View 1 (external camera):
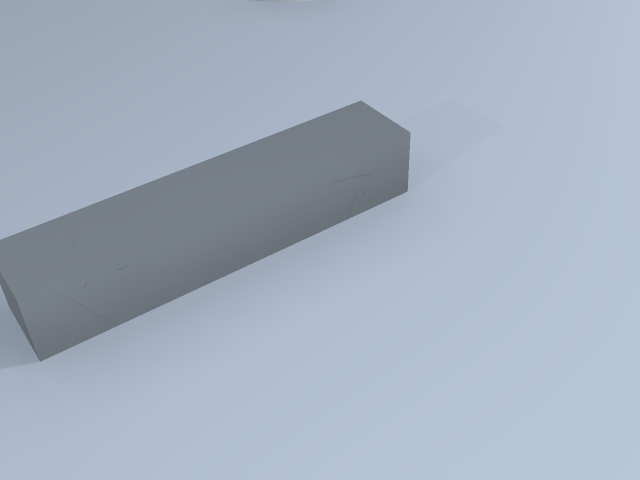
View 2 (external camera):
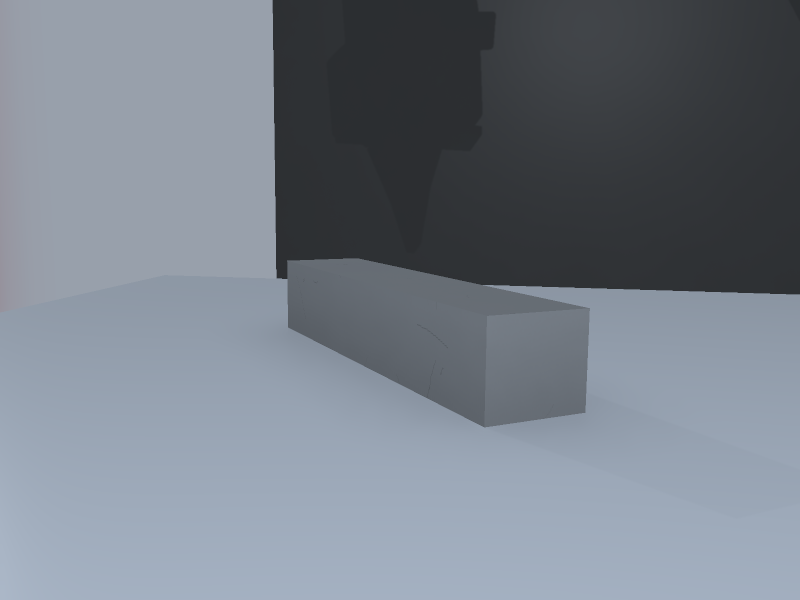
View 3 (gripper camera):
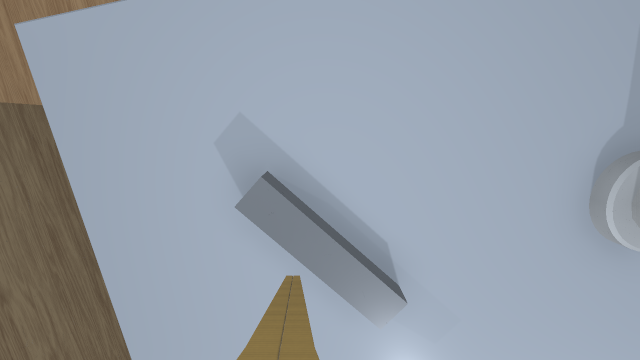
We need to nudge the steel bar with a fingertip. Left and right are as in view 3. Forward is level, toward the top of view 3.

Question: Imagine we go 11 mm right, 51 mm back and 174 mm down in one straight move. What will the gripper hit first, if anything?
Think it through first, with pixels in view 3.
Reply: Path of the gripper's tip: [293, 287] to [322, 240]
Height above the table: 169 mm to -5 mm
After 145 mm, a finger hits the steel bar at [321, 249].
Answer: The steel bar
